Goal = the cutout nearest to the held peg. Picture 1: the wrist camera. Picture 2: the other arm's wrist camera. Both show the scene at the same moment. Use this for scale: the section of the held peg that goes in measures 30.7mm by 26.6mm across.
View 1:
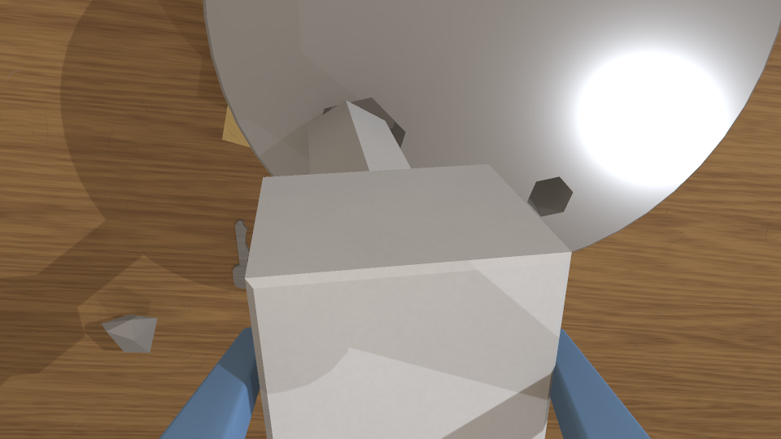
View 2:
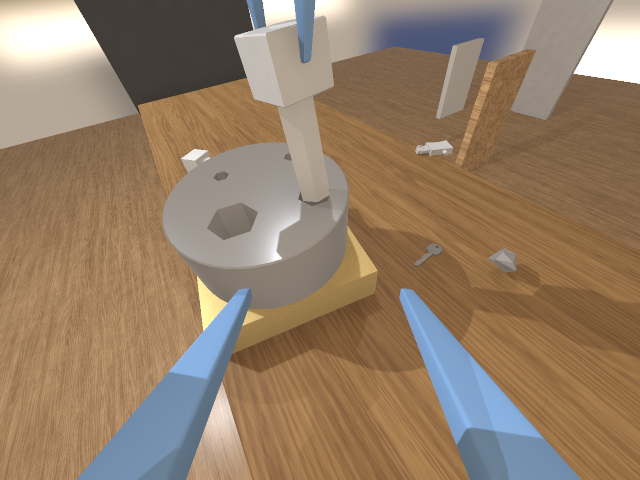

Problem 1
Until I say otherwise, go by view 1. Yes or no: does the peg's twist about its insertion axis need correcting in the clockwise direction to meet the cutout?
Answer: Yes
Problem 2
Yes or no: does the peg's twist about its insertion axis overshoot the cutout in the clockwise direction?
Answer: No
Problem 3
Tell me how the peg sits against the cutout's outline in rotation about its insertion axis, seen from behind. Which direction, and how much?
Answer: Counterclockwise, 17 degrees
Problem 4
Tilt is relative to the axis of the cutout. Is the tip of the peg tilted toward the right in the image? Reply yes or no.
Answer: no
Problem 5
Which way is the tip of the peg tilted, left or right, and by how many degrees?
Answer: Left, 8 degrees
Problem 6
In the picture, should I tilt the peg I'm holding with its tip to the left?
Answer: No
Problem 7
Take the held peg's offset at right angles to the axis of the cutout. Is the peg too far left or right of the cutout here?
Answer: left
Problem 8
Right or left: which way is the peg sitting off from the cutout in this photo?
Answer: left
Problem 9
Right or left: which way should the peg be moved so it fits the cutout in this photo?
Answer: right
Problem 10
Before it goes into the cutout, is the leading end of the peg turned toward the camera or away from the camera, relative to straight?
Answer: away
